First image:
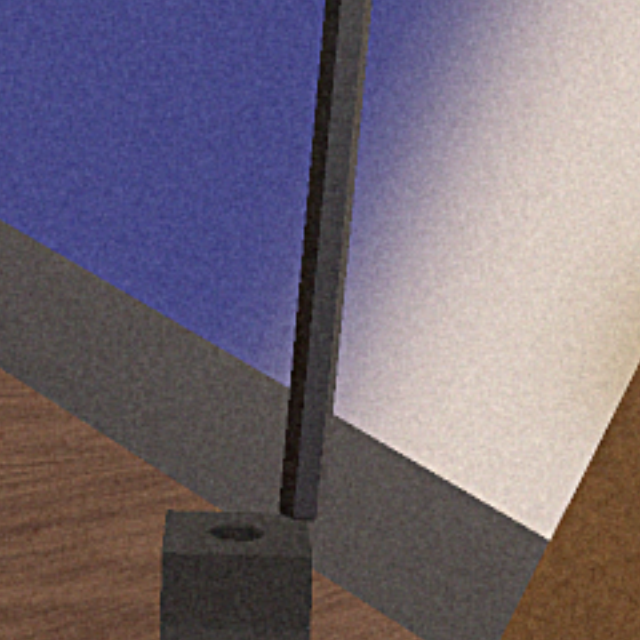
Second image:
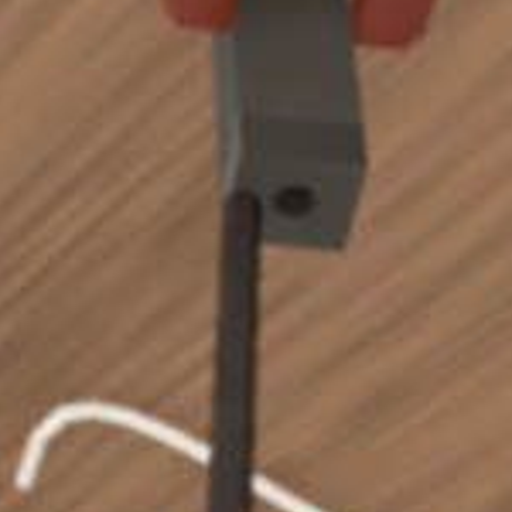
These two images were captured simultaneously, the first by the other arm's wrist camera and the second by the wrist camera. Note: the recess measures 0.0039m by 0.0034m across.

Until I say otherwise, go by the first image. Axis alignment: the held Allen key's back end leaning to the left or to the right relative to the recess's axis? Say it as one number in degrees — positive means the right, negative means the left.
4
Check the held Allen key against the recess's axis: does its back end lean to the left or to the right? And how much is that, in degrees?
Right, 4°
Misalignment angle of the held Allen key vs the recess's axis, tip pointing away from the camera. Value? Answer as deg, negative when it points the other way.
0
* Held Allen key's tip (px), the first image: [300, 515]
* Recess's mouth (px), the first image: [236, 532]
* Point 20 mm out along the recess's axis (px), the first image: [241, 249]
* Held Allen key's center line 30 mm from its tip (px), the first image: [341, 82]
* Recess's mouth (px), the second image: [293, 203]
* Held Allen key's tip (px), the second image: [242, 201]
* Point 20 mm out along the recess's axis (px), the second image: [308, 391]
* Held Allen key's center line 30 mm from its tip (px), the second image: [230, 496]
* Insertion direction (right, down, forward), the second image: [0.01, -0.68, 0.73]
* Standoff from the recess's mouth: 1.8 mm
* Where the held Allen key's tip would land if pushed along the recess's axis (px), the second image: [241, 185]
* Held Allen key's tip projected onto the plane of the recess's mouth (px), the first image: [300, 540]
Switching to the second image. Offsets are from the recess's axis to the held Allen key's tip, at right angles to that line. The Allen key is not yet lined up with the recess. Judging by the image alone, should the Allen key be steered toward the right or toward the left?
Toward the right
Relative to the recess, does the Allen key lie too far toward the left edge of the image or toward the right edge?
It lies too far toward the left edge.
